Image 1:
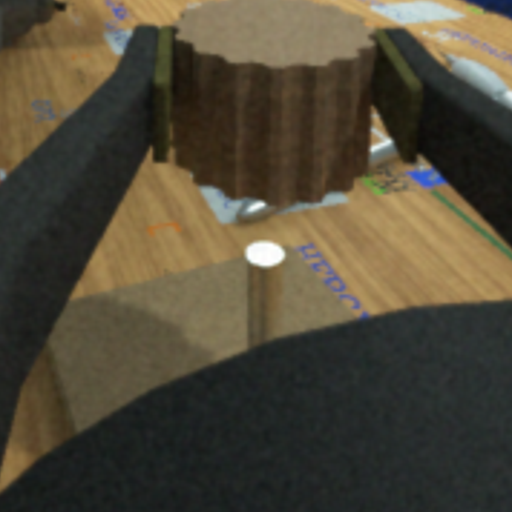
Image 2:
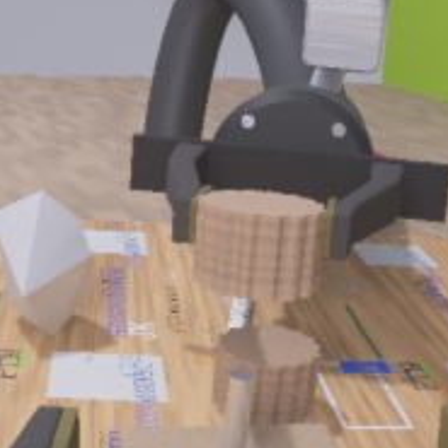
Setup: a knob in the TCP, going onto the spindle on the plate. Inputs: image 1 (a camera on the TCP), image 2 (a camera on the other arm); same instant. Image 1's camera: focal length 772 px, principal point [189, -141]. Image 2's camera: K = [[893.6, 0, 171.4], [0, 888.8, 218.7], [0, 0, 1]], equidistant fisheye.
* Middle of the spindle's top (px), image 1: [264, 253]
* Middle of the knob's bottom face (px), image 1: [269, 148]
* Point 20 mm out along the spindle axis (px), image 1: [264, 152]
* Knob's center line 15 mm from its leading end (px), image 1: [271, 68]
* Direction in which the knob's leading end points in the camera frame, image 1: [-0.01, 0.99, 0.14]
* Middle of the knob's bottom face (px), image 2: [255, 282]
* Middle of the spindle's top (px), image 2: [242, 374]
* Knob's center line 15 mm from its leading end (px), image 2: [259, 230]
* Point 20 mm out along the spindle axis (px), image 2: [249, 308]
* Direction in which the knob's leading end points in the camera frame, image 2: [-0.06, 0.97, 0.22]
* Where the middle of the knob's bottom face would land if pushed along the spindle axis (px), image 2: [246, 362]
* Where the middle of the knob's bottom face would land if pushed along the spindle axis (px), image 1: [270, 280]

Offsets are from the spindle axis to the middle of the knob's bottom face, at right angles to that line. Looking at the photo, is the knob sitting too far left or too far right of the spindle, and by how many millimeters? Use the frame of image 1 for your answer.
Too far right, 1 mm

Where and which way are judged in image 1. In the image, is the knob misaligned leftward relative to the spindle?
No

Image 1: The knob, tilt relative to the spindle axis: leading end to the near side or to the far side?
Far side

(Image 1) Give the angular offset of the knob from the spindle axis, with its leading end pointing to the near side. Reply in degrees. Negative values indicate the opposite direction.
-4

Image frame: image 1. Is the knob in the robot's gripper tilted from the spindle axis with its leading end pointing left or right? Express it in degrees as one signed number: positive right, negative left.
-2

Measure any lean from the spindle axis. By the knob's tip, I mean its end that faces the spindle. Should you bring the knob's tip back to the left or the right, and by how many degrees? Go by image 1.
The right, 2°

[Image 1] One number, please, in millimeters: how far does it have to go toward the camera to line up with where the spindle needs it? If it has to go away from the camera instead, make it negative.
-8 mm

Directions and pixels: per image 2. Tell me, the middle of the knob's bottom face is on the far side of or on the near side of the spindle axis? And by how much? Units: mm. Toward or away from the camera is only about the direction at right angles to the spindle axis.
8 mm to the far side

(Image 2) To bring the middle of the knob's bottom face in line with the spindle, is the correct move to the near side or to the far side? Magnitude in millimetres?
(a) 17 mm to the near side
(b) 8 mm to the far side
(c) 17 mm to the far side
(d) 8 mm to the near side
d
